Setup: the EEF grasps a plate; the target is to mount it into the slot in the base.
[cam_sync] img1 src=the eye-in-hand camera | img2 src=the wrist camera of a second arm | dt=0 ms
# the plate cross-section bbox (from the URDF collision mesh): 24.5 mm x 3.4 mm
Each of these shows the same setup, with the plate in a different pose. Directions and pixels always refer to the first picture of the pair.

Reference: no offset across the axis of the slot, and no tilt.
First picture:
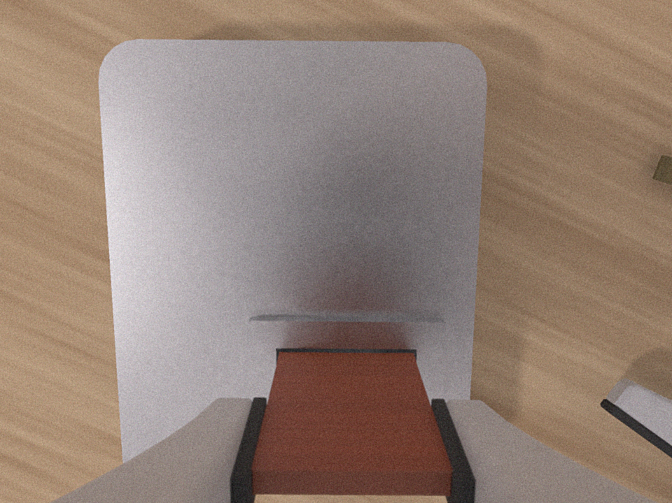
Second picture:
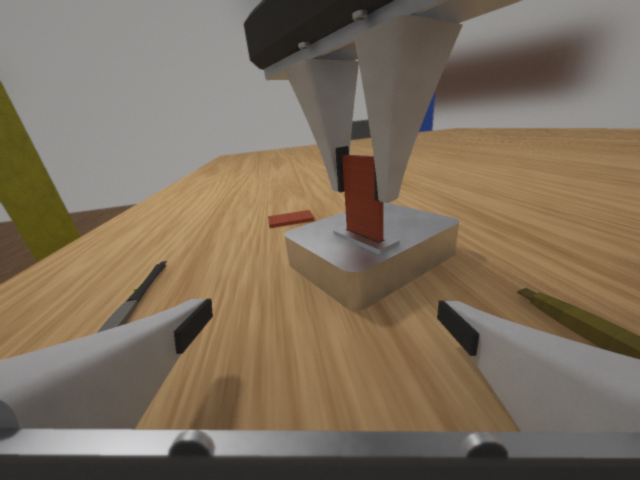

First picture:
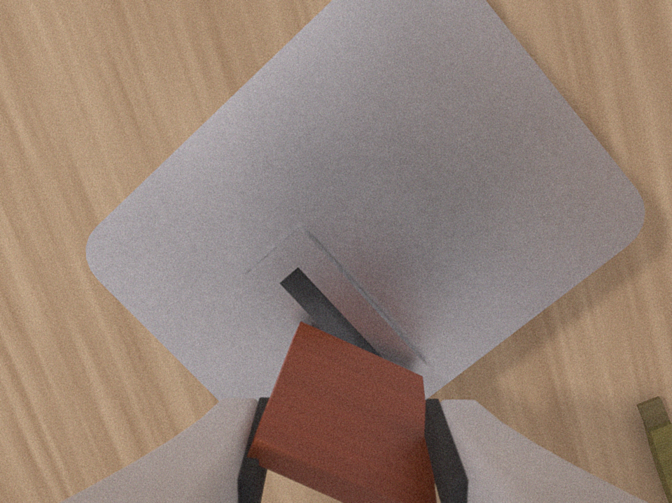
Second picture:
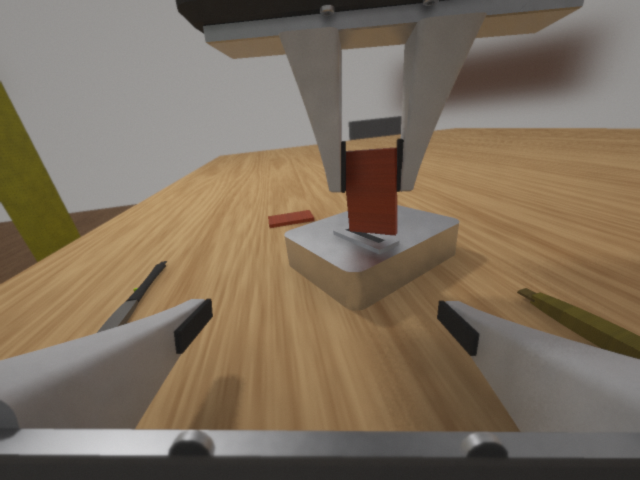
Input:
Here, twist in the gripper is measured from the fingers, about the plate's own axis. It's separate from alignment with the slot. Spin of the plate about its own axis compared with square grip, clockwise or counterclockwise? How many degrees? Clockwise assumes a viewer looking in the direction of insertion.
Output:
clockwise, 24°
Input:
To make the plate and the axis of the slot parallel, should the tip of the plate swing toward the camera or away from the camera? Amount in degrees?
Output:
0°
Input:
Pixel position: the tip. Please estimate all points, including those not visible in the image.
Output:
(358, 356)
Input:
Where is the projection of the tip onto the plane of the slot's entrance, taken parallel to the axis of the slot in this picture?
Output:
(358, 349)

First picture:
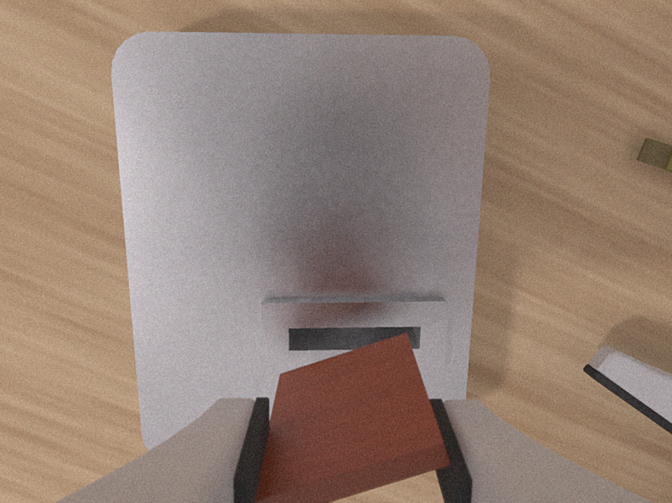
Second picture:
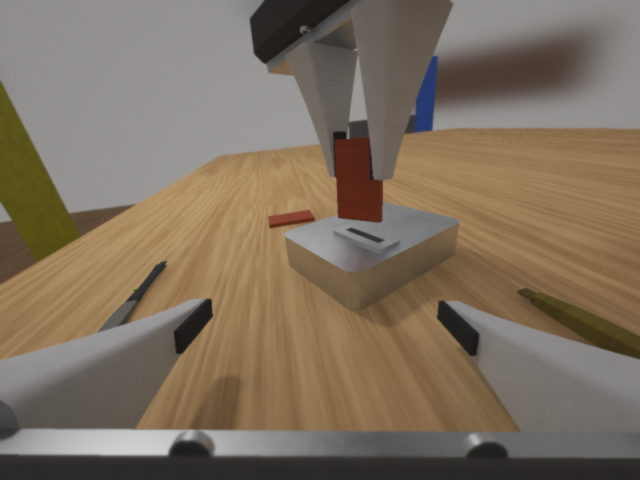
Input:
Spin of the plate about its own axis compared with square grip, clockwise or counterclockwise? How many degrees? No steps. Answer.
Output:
counterclockwise, 19°
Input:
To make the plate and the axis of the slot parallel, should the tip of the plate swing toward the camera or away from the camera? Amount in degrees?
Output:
toward, 5°
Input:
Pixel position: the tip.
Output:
(345, 361)
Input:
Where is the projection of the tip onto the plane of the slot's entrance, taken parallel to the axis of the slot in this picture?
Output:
(342, 342)
